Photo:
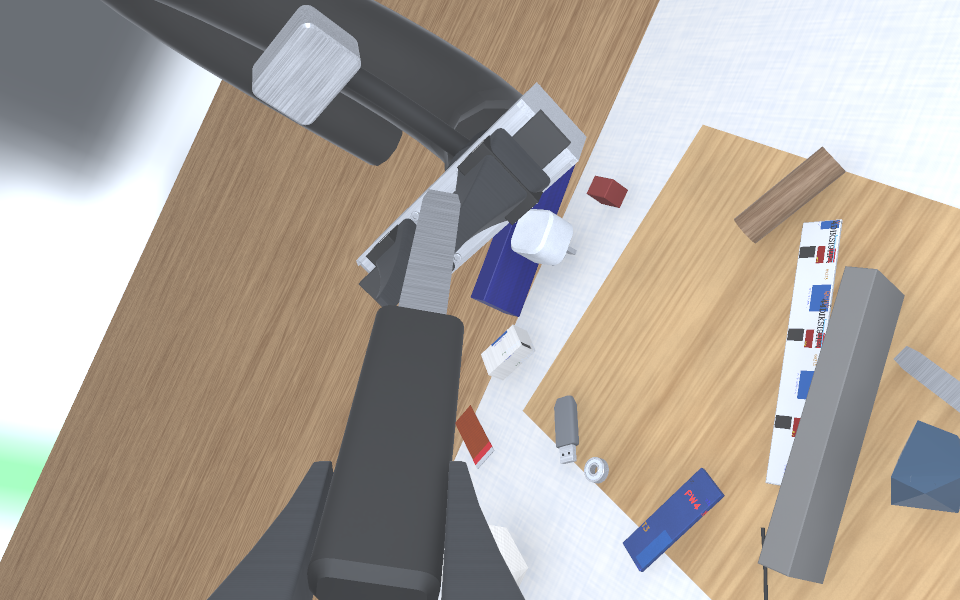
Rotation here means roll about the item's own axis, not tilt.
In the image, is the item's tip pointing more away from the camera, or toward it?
Away
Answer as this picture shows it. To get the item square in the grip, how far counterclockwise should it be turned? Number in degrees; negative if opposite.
10
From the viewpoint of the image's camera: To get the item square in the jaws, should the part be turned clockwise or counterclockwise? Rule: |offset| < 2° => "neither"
Counterclockwise
